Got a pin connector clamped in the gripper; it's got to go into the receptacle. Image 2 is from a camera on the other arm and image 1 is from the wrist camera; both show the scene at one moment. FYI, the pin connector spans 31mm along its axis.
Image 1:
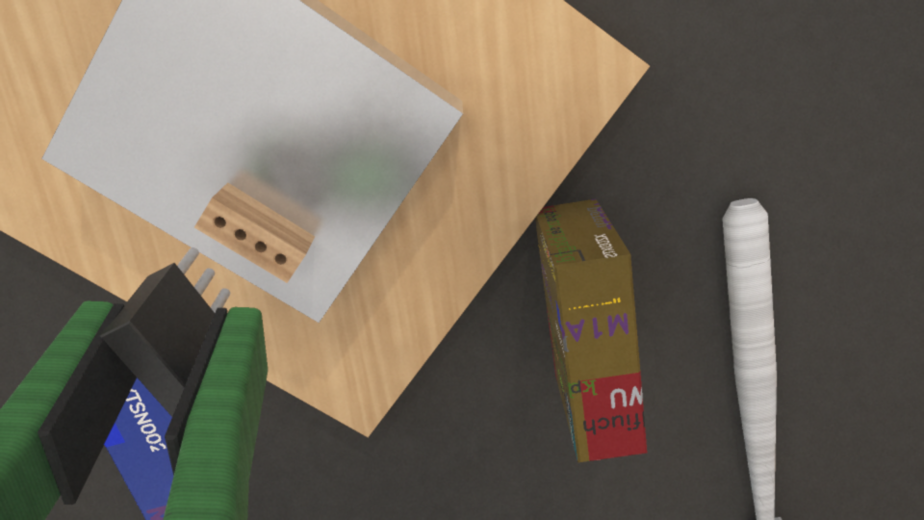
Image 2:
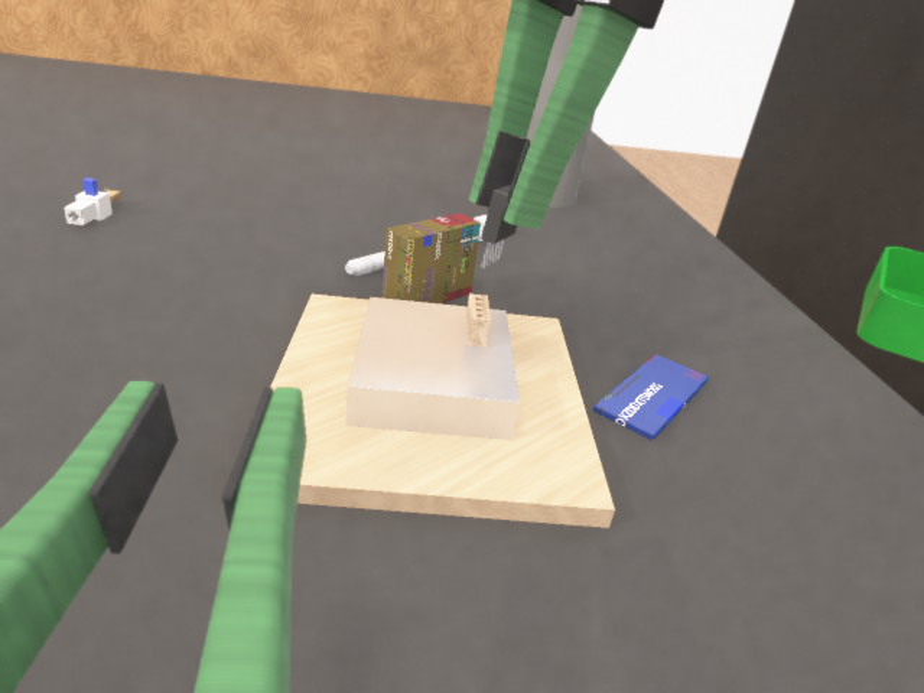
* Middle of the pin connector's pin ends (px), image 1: [217, 282]
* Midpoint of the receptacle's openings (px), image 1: [250, 241]
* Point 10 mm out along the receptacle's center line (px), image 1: [238, 257]
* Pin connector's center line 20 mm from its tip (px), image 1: [182, 339]
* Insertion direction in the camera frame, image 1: [-0.01, -0.36, 0.93]
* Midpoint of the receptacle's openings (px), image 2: [479, 306]
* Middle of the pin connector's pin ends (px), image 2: [490, 263]
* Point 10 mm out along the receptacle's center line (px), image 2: [482, 285]
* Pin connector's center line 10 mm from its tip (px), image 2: [497, 240]
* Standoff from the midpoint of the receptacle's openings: 20 mm
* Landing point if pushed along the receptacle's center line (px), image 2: [484, 307]
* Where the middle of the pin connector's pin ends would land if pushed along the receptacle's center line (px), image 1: [244, 247]
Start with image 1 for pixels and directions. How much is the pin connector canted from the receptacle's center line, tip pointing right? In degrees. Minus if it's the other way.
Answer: 2
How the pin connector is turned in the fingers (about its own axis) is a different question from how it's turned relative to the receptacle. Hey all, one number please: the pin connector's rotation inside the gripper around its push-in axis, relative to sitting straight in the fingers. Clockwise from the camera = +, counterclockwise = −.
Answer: -31°
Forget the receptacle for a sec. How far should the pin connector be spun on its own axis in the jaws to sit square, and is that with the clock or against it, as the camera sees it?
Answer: 31 degrees with the clock
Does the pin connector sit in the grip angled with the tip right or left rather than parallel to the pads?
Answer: Right
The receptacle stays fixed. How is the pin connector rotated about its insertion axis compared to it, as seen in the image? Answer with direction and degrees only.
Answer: clockwise 27 degrees
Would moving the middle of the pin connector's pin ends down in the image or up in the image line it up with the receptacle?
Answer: Up
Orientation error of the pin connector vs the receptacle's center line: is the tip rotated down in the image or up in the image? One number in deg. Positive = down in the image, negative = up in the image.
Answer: -7
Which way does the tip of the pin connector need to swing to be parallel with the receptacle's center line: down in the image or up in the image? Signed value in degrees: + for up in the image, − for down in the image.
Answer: -7
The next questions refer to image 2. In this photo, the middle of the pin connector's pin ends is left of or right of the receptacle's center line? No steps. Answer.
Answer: Right
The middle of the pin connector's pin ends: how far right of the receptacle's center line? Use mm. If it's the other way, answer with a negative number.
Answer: 2
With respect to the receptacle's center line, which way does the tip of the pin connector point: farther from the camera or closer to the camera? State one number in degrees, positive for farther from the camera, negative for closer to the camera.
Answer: -3
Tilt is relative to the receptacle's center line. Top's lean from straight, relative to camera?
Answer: 3° away from the camera.
